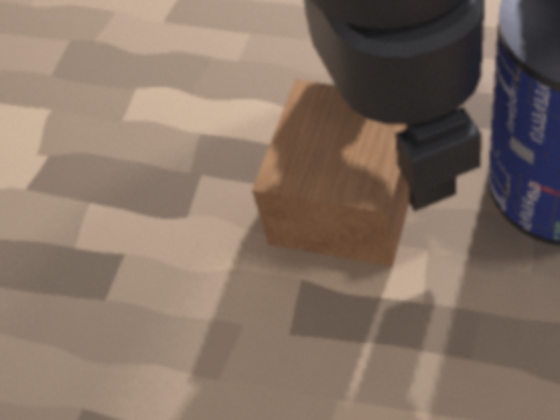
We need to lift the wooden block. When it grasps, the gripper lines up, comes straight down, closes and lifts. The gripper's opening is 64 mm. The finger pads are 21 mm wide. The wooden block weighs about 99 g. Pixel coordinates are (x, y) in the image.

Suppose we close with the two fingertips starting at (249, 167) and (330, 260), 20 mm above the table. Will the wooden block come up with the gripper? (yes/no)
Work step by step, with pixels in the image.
Way in: clear.
The fingers overlap it by 25 mm from their tips.
They meet a corner or a slope.
That's too steep for friction to hold.
Answer: no
